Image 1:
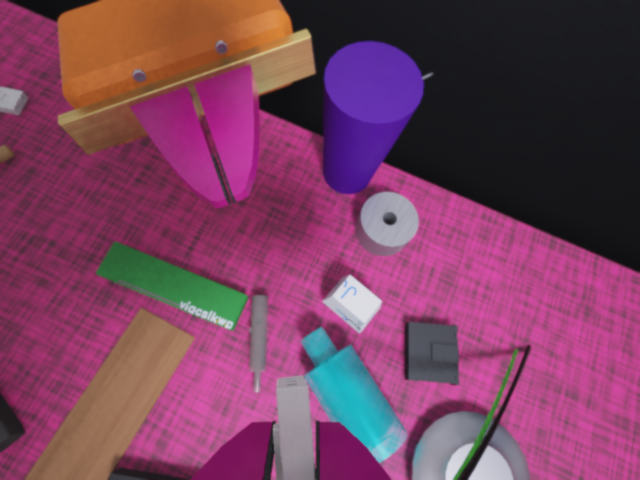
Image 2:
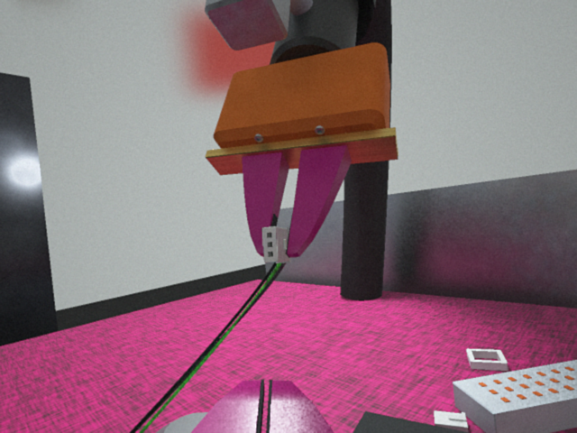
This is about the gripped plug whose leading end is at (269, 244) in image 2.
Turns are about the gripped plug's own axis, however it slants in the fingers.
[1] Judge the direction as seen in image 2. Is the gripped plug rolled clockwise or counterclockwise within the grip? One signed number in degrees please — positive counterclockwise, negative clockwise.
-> 5
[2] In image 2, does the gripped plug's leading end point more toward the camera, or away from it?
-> Toward
